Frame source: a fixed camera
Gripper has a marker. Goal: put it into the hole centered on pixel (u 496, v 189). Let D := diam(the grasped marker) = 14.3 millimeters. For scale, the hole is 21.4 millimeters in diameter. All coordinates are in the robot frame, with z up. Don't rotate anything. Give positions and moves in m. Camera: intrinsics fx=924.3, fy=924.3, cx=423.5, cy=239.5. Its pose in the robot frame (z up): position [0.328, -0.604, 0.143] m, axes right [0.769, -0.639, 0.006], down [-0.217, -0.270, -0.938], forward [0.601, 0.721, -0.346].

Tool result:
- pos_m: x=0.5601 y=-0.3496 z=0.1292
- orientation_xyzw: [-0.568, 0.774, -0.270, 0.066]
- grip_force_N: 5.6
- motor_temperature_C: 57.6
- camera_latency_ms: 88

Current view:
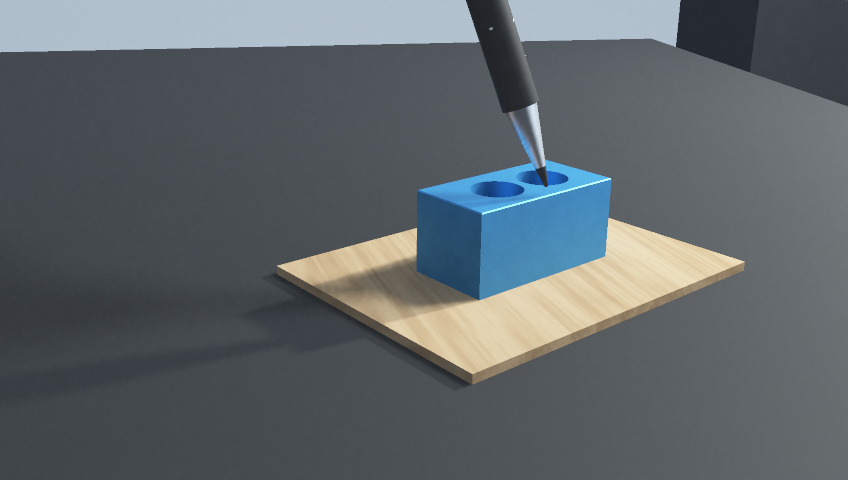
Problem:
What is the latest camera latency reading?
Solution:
88 ms
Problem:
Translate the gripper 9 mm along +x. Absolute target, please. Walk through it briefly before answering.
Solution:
Now at x=0.5601 y=-0.3496 z=0.1292
Move by x=0.0090 y=0.0000 z=0.0000
x: 0.5601 + 0.0090 = 0.5691
y: -0.3496 + 0.0000 = -0.3496
z: 0.1292 + 0.0000 = 0.1292
Answer: x=0.5691 y=-0.3496 z=0.1292
